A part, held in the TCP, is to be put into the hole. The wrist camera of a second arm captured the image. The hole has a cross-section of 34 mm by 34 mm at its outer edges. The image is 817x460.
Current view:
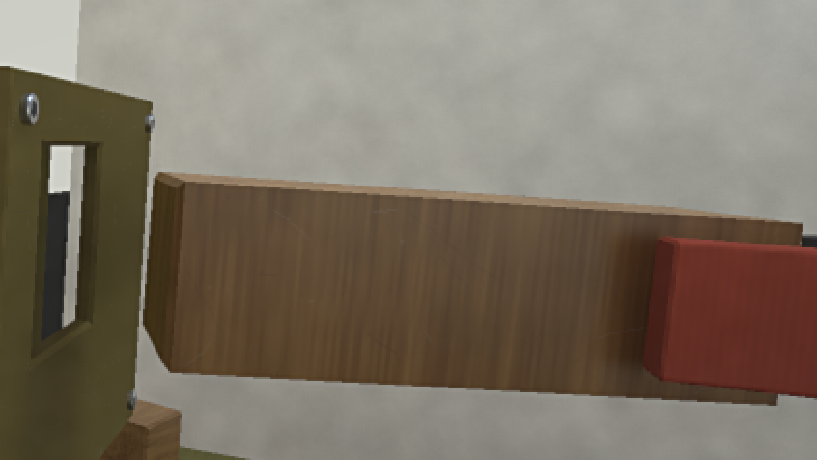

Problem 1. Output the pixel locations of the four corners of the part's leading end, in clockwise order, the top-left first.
(153, 177), (176, 188), (162, 362), (142, 323)
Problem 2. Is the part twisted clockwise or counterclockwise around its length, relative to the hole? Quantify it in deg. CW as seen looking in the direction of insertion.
0 degrees
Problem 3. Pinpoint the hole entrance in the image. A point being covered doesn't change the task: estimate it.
(70, 244)
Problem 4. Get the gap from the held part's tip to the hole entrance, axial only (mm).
15.3 mm
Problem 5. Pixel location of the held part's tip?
(157, 262)
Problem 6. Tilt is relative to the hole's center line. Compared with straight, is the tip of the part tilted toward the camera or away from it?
The tip is tilted 19° toward the camera.
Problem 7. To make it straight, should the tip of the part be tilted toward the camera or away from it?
The tip should be tilted 19° away from the camera.
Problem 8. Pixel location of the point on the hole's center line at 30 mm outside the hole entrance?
(244, 260)
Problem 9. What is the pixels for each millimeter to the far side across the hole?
1.6
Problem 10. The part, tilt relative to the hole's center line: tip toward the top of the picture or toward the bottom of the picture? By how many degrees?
down, 2 degrees
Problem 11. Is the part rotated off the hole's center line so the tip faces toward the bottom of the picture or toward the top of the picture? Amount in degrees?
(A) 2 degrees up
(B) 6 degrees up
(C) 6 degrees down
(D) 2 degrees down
D
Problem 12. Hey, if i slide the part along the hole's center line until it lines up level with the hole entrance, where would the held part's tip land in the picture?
(72, 254)
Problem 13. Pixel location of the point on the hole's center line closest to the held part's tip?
(156, 252)
